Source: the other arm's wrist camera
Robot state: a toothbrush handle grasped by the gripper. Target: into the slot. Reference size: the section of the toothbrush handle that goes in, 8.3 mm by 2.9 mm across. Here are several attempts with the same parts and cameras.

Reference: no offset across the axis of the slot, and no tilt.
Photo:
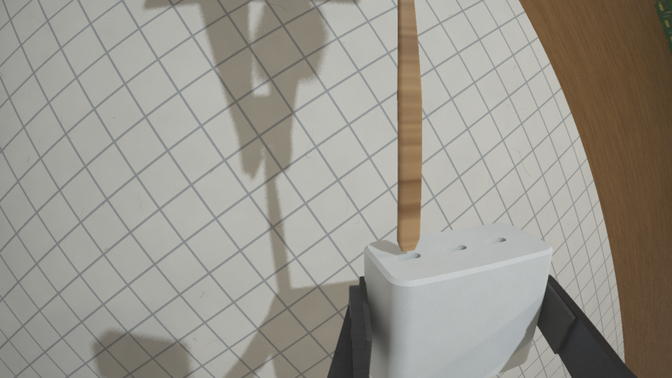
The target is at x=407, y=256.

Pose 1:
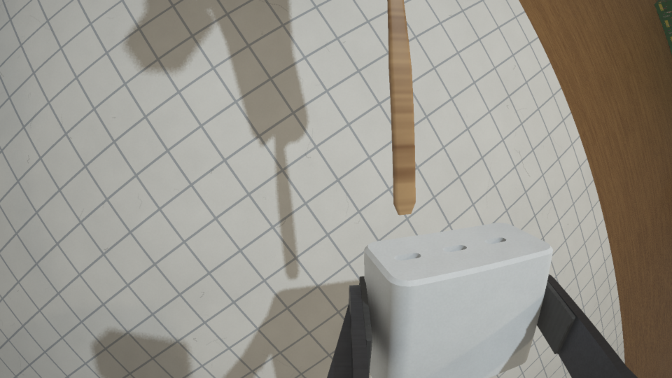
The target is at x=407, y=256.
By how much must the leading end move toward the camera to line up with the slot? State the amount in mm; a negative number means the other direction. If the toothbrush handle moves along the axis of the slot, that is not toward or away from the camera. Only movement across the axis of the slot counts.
10

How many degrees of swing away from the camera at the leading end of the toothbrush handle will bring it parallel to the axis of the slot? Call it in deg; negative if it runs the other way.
3

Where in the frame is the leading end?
x=404, y=214

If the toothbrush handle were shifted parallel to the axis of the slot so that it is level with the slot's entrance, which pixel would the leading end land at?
x=403, y=245

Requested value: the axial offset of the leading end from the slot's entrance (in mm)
12

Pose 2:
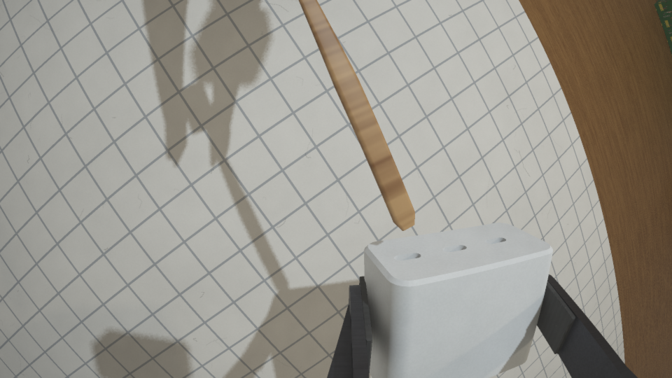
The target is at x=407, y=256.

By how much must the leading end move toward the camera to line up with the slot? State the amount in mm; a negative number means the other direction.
0

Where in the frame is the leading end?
x=408, y=227

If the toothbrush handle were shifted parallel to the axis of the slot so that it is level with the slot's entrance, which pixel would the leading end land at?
x=407, y=256

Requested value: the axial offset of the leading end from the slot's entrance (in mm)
11

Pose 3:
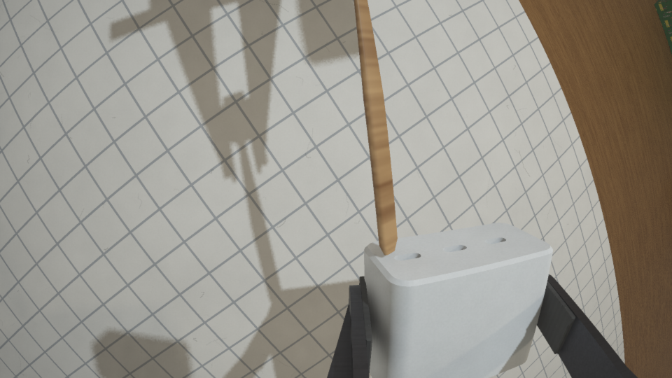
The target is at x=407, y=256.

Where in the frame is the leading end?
x=389, y=252

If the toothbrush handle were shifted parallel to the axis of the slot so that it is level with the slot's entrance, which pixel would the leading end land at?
x=389, y=257

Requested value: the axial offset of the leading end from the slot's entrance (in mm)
2

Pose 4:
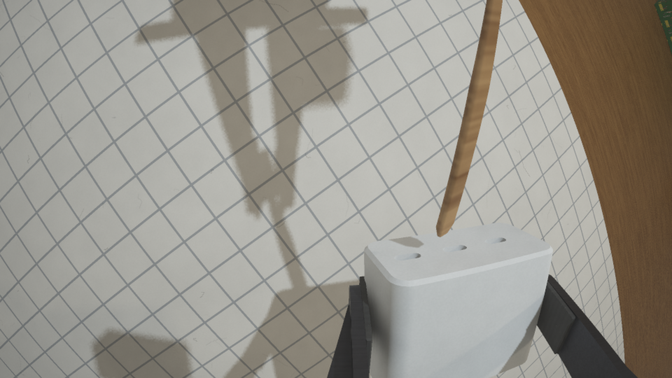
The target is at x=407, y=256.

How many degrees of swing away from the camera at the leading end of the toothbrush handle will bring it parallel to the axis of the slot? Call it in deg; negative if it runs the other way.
-19

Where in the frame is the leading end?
x=442, y=233

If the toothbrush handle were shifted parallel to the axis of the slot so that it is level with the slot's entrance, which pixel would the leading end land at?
x=440, y=254

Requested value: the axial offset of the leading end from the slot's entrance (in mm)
8
